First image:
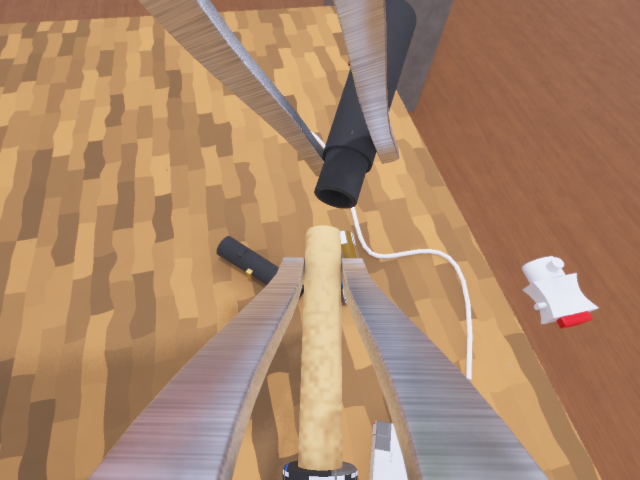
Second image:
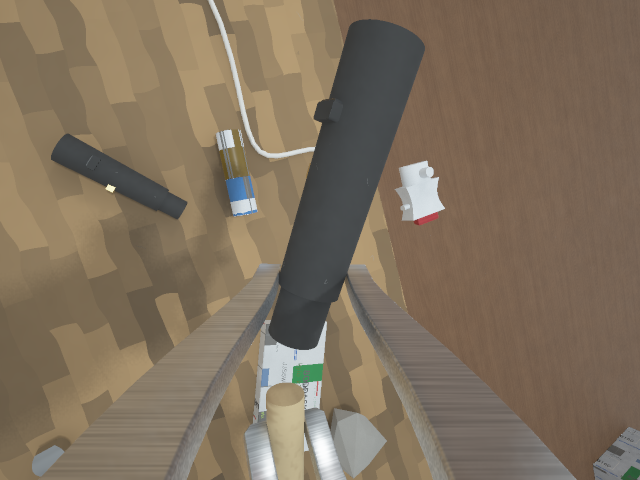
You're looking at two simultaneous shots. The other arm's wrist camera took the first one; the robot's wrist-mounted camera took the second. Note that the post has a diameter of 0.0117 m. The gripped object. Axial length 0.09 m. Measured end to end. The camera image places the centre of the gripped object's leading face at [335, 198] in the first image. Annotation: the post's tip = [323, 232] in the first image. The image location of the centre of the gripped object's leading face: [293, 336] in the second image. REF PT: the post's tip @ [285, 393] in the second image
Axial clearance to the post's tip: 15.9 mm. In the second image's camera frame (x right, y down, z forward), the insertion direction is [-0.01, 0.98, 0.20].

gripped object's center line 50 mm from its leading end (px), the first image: [369, 91]
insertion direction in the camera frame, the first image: [-0.02, 0.92, -0.39]
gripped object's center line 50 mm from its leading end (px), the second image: [341, 182]
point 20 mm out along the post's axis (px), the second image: [284, 333]
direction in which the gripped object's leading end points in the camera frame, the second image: [-0.30, 0.94, 0.16]
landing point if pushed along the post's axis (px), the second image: [293, 382]
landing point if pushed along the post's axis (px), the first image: [335, 238]

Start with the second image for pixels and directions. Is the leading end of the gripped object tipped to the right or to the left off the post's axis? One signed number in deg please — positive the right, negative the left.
-17

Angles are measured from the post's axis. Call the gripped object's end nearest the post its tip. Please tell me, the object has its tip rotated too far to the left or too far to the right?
Too far to the left.

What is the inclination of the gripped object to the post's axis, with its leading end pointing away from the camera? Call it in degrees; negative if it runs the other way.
-1

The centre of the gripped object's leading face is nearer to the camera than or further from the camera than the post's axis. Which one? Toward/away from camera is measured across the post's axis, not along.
further

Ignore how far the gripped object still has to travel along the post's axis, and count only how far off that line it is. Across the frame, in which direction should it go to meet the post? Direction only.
left

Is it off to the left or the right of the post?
right

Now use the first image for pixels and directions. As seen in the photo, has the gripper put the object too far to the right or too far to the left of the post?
It has put it too far to the right.

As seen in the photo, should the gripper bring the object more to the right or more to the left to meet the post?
It should bring it more to the left.
